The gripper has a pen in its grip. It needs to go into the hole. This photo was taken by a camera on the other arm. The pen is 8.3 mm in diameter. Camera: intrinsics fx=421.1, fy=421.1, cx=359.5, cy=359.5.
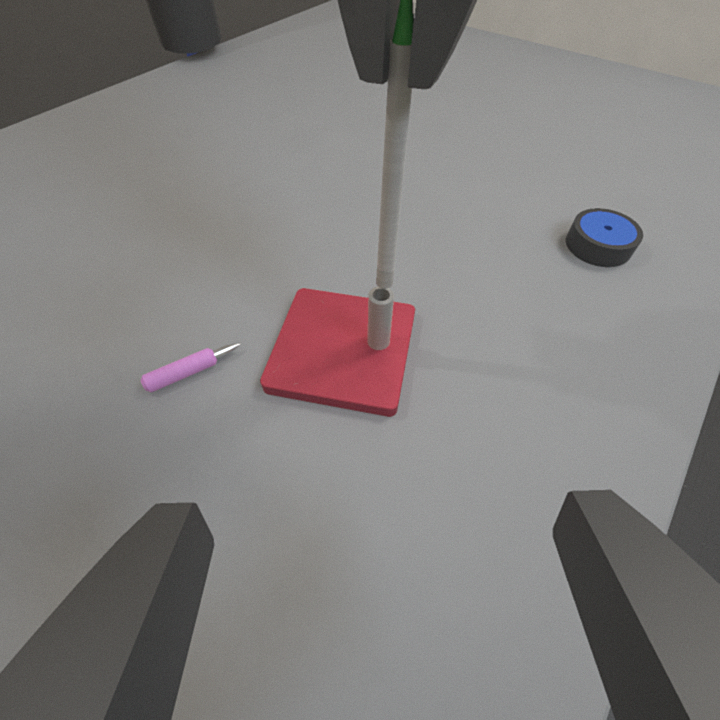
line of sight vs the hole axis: 44.6°
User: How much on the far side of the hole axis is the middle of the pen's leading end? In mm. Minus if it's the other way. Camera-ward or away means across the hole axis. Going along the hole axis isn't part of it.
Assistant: -1
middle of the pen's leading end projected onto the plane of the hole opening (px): (383, 295)
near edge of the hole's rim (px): (380, 301)
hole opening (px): (381, 294)
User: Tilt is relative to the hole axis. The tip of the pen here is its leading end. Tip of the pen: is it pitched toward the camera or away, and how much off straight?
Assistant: Toward, 2.4°
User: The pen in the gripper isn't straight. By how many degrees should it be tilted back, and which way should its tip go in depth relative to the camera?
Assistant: 2.4°, tip away from the camera
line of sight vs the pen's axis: 48.4°
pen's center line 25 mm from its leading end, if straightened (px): (386, 243)
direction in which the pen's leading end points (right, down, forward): [-0.01, 0.62, 0.79]
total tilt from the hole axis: 2.5°
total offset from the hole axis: 1 mm
